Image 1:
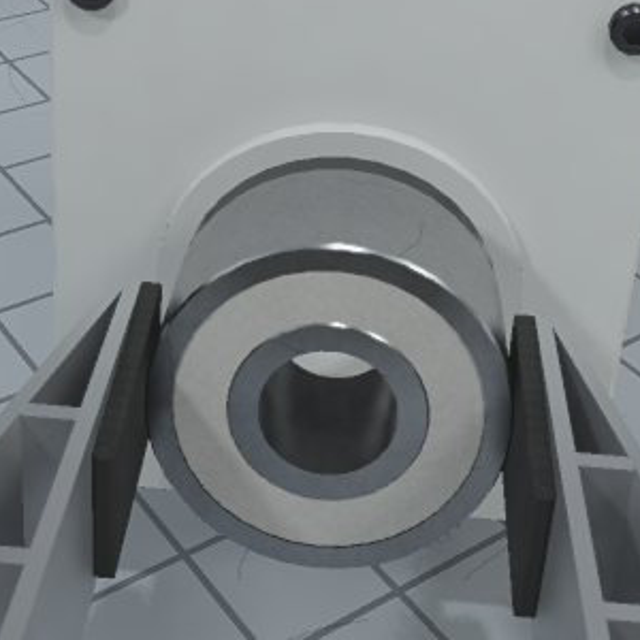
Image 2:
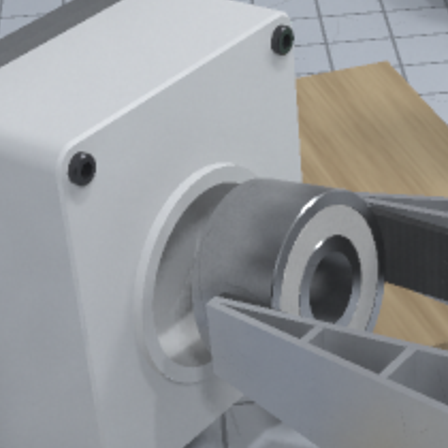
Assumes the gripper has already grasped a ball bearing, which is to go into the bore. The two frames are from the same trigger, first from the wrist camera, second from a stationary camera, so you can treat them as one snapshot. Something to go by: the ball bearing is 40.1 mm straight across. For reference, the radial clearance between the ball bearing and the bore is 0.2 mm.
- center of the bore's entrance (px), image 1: (338, 292)
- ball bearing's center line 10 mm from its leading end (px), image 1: (332, 365)
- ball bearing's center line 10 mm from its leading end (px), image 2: (292, 281)
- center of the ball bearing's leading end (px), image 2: (254, 274)
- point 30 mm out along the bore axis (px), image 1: (325, 454)
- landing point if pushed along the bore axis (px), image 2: (211, 261)
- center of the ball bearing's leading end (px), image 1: (336, 322)
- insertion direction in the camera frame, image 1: [0.06, -0.41, 0.91]
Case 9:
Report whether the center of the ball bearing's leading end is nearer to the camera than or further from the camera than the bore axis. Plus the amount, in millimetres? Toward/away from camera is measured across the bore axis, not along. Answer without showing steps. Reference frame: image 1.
3.7 mm nearer
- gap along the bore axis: 11.1 mm
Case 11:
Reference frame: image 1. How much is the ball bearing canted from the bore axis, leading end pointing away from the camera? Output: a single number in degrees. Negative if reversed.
7
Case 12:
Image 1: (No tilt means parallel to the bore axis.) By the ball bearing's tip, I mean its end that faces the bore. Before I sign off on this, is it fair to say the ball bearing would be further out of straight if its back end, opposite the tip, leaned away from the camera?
No
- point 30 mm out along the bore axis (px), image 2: (330, 314)
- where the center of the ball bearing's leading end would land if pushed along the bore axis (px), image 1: (340, 269)
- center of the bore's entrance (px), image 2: (213, 276)
